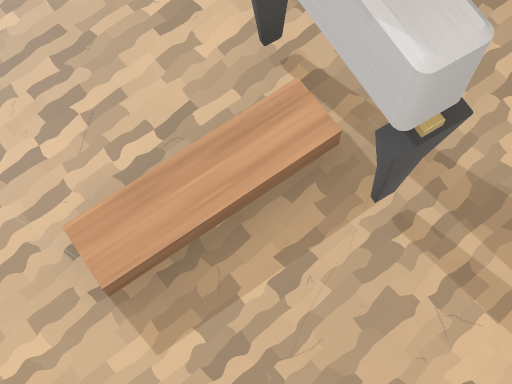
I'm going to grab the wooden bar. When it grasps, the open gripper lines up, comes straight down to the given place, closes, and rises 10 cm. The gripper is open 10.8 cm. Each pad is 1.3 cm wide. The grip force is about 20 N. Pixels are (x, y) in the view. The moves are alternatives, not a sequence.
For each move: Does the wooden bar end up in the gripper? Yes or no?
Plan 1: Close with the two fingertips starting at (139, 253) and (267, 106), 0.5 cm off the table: No
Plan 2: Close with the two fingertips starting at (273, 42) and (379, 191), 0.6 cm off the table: Yes
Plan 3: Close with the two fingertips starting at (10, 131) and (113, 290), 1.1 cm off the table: Yes
